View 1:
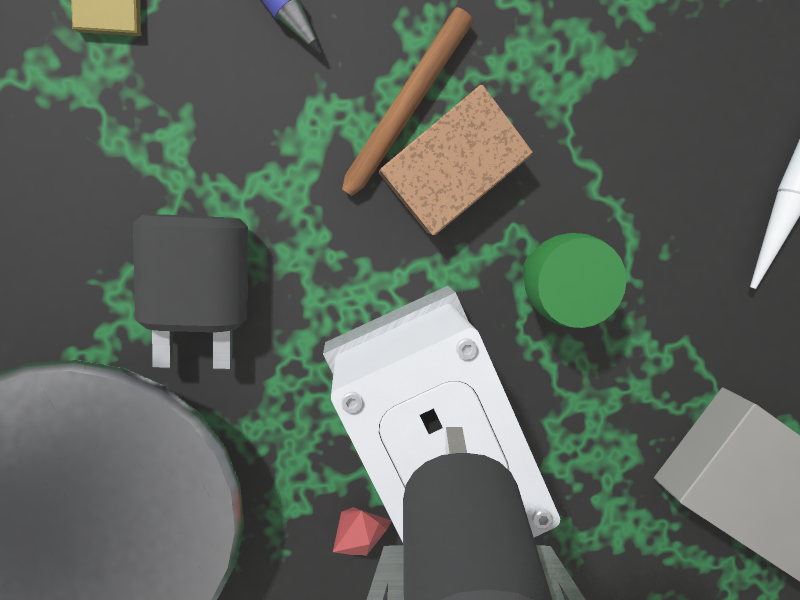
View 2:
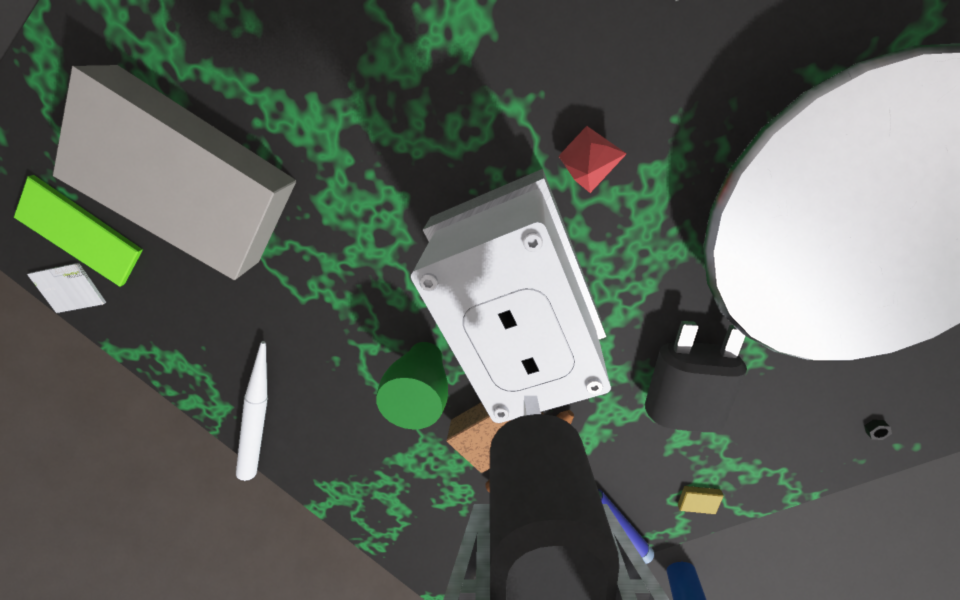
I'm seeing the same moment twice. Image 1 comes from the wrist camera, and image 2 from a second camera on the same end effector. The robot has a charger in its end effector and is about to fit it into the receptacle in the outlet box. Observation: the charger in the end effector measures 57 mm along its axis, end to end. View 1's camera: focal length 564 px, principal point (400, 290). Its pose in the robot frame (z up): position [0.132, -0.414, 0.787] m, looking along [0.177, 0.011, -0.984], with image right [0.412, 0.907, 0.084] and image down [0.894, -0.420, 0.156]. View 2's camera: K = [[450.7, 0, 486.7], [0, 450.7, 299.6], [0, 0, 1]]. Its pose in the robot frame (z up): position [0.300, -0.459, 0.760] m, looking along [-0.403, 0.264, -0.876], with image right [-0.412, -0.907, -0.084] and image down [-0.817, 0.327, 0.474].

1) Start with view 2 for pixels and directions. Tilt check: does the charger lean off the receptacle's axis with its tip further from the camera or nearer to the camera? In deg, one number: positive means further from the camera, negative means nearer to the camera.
10

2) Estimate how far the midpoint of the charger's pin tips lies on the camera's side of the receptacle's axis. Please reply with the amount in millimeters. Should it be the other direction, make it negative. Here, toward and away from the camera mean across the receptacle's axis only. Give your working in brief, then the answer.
View 2: tip at (528, 434), receptacle at (519, 343)
View 1: tip at (452, 474), receptacle at (445, 451)
Let g be the gap along the axis, d the offset away from view 2's camera, and s the offset to the right in view 2
s ≈ 3.9 mm
In view 2 it looks 28.1 mm out along the axis: 0.56 g + 0.83 d - 0.02 s = 28.1
In view 1 it looks 5.9 mm out along the axis: 0.45 g - 0.85 d - 0.28 s = 5.9
Solving: g = 35.0 mm, d = 10.3 mm
Answer: -10.3

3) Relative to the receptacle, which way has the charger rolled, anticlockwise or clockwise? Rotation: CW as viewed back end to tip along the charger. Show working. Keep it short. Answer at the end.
Across its tip, its midline runs from (522, 434) to (535, 434)
Matched to the receptacle, that would run from (523, 436) to (534, 432)
So it's rolled about 24° clockwise
Answer: clockwise
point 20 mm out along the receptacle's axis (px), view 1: (456, 482)
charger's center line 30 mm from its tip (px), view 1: (465, 568)
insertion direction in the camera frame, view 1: [-0.08, -0.16, 0.98]
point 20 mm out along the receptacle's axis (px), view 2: (518, 377)
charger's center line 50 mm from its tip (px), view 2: (550, 580)
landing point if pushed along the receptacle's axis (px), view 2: (529, 366)
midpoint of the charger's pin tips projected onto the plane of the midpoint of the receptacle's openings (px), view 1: (432, 420)
